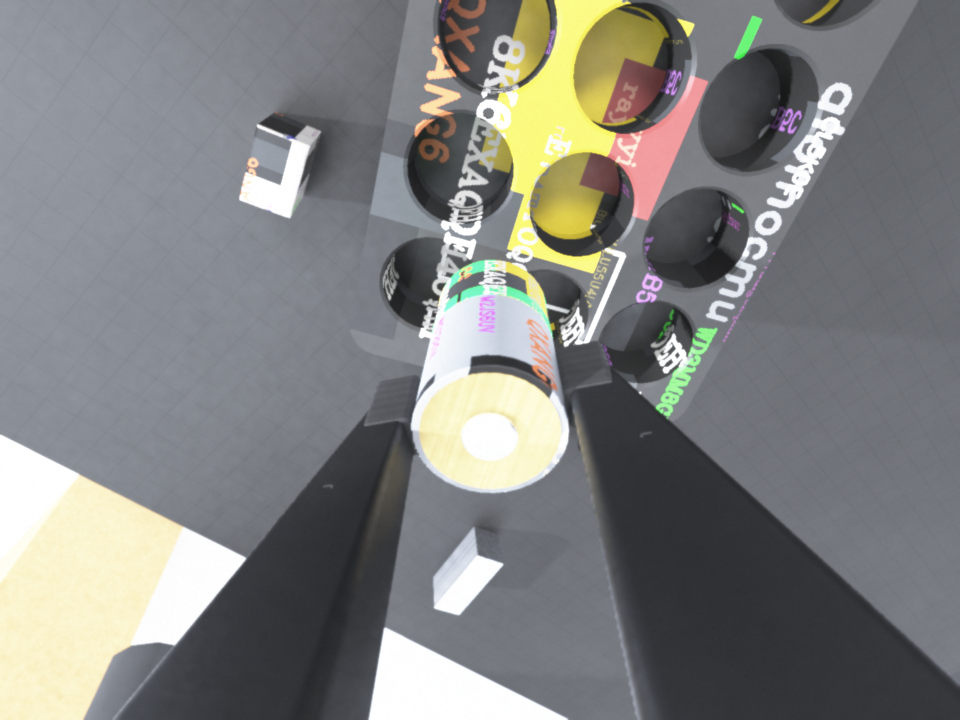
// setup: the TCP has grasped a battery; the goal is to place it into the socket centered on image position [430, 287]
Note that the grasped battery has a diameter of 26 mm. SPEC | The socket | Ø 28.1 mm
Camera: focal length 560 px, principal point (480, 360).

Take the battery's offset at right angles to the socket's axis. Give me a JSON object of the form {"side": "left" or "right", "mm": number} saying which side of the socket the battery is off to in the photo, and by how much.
{"side": "right", "mm": 16.9}
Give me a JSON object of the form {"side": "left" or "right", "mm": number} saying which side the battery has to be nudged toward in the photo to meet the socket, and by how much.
{"side": "left", "mm": 16.9}
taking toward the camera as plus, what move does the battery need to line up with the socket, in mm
-7.7 mm
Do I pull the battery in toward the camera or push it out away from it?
Push it out away from the camera, 7.7 mm.
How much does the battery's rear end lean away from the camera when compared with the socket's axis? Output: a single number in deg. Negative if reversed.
-0.6
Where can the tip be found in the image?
(492, 310)
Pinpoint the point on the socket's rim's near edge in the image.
(436, 241)
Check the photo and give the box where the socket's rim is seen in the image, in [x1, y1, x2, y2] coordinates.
[382, 240, 478, 330]
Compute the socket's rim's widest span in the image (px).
97
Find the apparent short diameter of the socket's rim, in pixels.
89
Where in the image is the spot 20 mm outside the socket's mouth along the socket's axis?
(423, 317)
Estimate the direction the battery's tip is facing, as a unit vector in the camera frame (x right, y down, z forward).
[0.03, -0.48, 0.87]
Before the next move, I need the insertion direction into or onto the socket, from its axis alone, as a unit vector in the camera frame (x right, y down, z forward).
[0.02, -0.49, 0.87]
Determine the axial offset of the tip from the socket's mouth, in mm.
26.9
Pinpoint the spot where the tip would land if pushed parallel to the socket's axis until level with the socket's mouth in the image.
(492, 271)
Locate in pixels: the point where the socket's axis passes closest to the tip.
(420, 328)
